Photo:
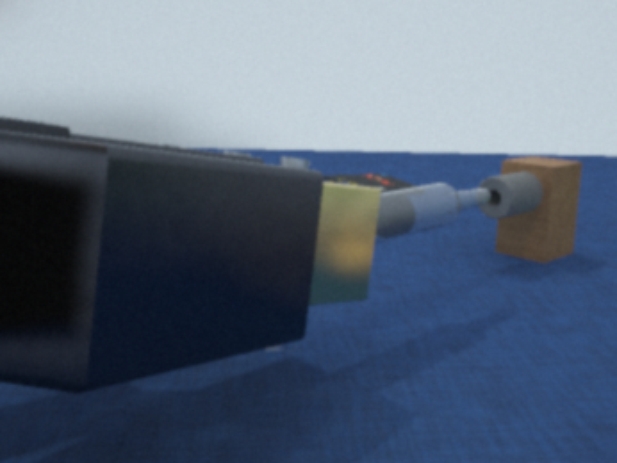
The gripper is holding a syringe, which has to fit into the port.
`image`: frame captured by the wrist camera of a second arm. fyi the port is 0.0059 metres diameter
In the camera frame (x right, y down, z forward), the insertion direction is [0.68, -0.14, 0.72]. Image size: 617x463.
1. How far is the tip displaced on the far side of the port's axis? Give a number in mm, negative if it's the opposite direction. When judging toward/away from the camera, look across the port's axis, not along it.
-16

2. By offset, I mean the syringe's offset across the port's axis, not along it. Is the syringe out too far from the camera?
No

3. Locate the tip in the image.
(484, 196)

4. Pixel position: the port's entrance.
(493, 198)

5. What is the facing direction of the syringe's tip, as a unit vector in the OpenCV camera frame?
[0.67, -0.14, 0.73]

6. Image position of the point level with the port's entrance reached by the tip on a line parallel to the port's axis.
(535, 186)

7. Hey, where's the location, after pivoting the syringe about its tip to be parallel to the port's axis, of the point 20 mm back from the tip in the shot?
(442, 204)

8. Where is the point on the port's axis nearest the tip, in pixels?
(440, 208)
